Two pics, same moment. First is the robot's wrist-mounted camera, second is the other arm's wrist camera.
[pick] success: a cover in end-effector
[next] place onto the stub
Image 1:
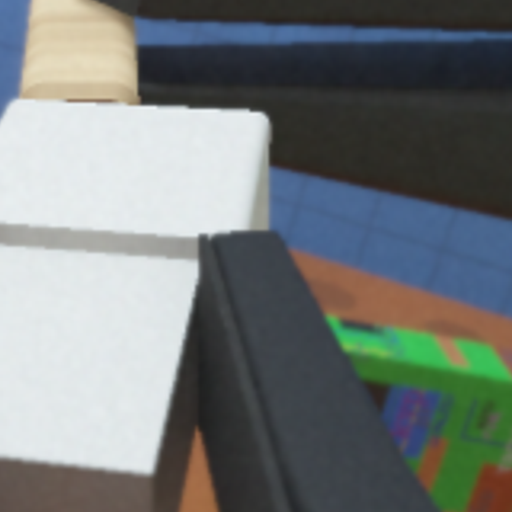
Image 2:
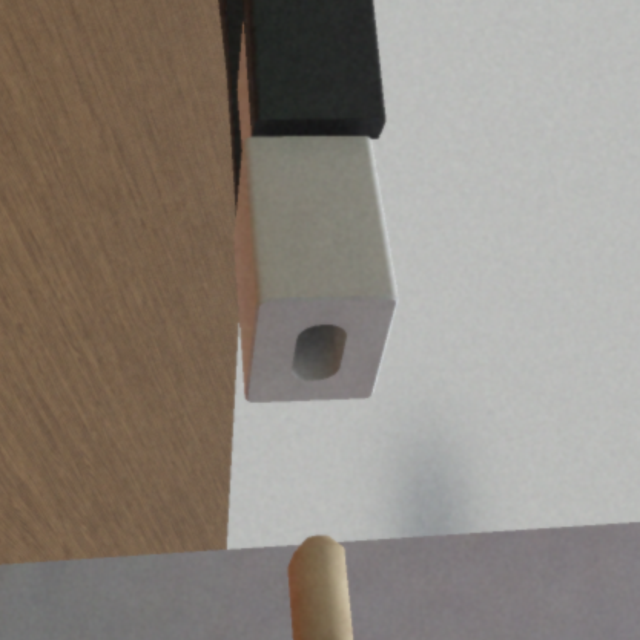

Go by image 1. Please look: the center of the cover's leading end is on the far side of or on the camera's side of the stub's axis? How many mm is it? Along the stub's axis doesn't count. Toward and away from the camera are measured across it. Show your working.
Image 1: leading end at [137, 187], stub at [78, 112]
Image 2: leading end at [318, 353], stub at [314, 546]
Let g be the gap along the axis, d the offset away from image 1's camera, and s the offset to the right in image 1
s ≈ 4.8 mm
In image 1 it looks 5.5 mm out along the axis: 0.4 g + 0.92 d - 0.04 s = 5.5
In image 2 it looks 18.3 mm out along the axis: 0.97 g + 0.03 d + 0.24 s = 18.3
Solving: g = 17.7 mm, d = -1.5 mm
Final answer: Camera's side, 1.5 mm

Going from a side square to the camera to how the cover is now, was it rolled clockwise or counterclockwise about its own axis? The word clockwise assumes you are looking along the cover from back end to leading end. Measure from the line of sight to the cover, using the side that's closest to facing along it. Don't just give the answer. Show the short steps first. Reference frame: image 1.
Across its leading end, its midline runs from [11, 179] to [268, 196]
Square to the camera, that would run from [15, 145] to [262, 230]
So it's rolled about 17° counterclockwise
Final answer: Counterclockwise

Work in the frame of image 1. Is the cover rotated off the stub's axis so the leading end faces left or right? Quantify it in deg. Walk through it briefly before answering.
Leading end at [137, 187]
30 mm back along its center line: [64, 404]
If it were straight, that would be at [145, 413]
The difference has a component of 81.6 px left
At about 17.04 px/mm, that's 81.6 / 17.04 = 4.8 mm
Its back end leans asin(4.8 / 30) = 9° that way, so its leading end points right
Final answer: Right, 9°
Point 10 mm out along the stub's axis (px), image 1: [76, 162]
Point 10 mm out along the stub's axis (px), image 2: [305, 444]
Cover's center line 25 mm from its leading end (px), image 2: [296, 163]
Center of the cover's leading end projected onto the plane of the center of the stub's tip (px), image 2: [335, 531]
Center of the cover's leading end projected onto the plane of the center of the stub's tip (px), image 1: [133, 96]

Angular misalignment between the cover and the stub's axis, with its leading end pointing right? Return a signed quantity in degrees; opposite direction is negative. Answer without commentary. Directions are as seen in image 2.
1

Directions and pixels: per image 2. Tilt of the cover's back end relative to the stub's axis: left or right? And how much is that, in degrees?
Left, 1°

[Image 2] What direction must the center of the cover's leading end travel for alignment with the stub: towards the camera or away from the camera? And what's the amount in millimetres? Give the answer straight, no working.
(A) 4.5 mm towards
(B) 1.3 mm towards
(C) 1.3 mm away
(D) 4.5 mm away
D
